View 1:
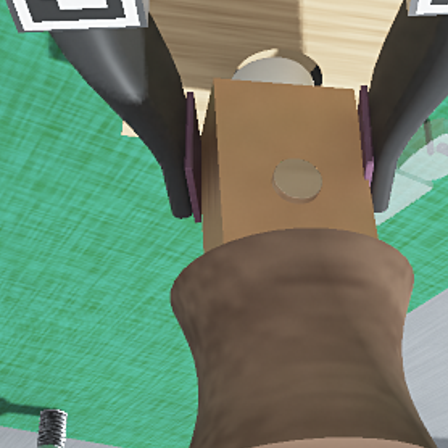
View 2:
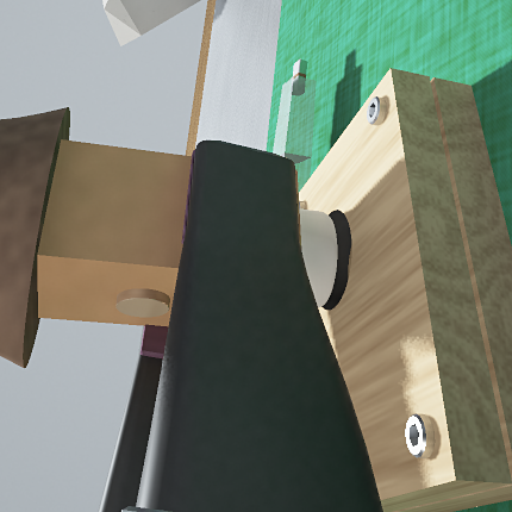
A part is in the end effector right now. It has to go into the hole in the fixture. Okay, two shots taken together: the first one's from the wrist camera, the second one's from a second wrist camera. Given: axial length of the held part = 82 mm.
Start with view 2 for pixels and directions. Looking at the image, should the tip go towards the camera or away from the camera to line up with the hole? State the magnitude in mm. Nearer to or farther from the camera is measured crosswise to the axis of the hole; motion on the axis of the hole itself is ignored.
2 mm away
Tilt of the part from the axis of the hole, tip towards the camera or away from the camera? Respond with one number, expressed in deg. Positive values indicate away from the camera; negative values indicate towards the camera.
-2
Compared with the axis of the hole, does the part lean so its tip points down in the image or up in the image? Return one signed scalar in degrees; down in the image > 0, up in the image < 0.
-2
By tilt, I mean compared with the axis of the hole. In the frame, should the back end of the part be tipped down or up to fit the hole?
up
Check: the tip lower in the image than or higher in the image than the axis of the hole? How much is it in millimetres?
0 mm
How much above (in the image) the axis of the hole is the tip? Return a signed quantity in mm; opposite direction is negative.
0
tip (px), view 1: (270, 86)
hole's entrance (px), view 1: (277, 81)
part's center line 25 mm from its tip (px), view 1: (280, 188)
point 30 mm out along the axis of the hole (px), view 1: (282, 203)
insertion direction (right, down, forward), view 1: [0.00, -0.88, 0.48]
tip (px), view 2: (321, 259)
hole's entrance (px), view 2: (331, 259)
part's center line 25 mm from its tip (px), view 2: (185, 245)
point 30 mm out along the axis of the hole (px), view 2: (172, 236)
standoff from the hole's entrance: 3 mm
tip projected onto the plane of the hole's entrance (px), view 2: (335, 261)
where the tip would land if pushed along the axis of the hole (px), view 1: (269, 76)
